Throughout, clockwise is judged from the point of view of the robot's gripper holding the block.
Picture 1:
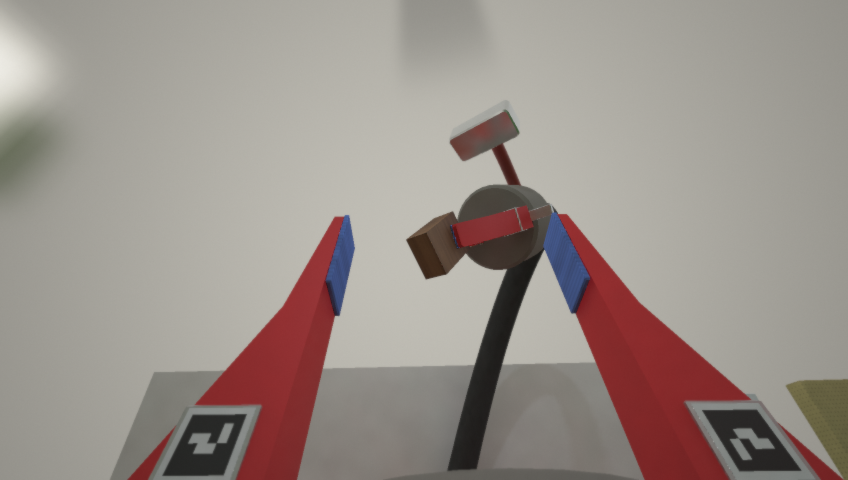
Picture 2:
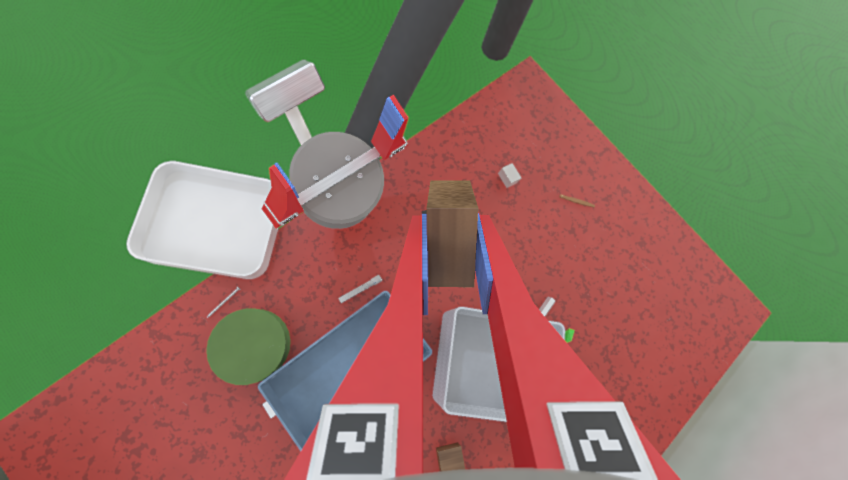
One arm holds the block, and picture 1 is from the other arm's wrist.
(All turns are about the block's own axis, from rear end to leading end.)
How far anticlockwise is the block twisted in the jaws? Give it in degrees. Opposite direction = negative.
0
